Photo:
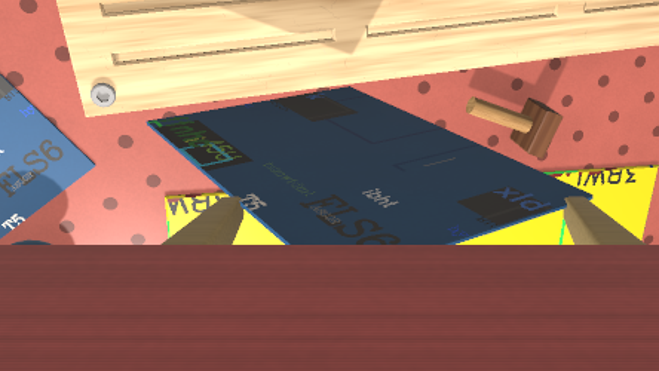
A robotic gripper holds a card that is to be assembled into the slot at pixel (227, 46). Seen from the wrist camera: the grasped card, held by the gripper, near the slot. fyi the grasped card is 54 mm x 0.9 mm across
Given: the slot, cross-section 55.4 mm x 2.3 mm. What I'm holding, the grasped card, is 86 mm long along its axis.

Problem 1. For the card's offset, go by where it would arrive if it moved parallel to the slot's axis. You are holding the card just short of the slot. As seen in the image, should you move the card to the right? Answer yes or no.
No
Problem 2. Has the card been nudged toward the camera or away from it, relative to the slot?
Away from it
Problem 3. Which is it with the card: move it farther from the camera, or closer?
Move it closer to the camera, 11.8 mm.
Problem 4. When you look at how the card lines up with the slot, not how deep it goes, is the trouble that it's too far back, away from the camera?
Yes
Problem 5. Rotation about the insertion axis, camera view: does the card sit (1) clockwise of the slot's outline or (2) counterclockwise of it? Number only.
1
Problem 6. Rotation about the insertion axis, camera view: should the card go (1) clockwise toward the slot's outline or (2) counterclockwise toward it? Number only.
2
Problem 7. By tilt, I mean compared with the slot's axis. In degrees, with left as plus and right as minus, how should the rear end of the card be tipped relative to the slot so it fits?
+17.8°
